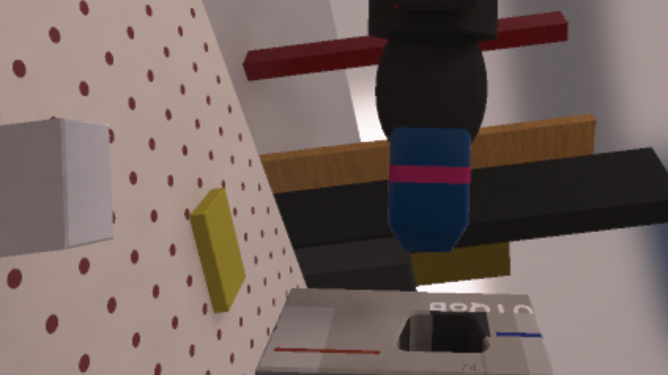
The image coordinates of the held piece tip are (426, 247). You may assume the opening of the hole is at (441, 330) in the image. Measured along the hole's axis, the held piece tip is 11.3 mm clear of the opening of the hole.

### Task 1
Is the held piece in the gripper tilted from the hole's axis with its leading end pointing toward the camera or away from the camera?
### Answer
Toward
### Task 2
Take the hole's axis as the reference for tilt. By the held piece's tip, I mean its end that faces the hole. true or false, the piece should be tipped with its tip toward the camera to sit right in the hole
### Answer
false
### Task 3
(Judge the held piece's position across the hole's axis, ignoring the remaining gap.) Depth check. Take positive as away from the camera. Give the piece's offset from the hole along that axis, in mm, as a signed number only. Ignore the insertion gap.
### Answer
+1.8
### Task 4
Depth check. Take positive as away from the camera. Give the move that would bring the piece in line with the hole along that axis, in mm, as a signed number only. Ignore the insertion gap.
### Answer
-1.8
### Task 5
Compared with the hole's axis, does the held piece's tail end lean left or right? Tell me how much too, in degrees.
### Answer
0°
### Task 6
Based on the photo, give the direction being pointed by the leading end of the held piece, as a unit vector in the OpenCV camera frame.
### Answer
[-0.03, 1.00, -0.03]
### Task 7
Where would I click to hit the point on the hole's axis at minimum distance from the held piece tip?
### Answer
(444, 254)
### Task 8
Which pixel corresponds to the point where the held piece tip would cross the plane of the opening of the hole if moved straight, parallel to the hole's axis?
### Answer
(424, 321)
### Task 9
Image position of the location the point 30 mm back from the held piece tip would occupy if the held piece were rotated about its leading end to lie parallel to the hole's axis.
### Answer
(433, 28)
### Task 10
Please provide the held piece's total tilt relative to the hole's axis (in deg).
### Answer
13°
